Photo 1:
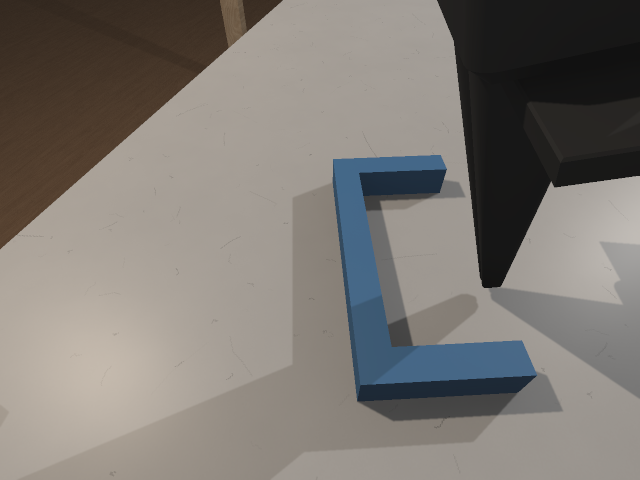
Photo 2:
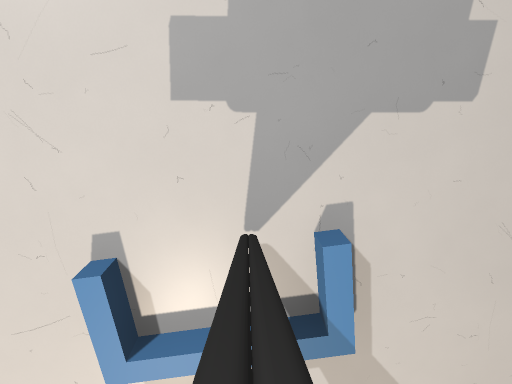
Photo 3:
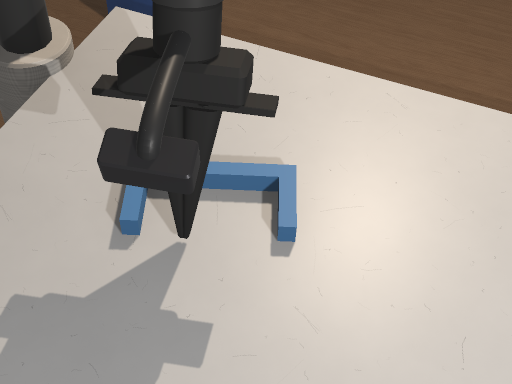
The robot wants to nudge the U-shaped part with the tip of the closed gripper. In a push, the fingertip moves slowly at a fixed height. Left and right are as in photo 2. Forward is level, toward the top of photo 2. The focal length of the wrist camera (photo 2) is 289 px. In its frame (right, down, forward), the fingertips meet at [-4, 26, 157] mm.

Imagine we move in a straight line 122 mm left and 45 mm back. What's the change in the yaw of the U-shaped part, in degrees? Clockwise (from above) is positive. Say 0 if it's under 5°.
-17

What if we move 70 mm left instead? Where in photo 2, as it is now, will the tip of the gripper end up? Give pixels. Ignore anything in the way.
[117, 241]
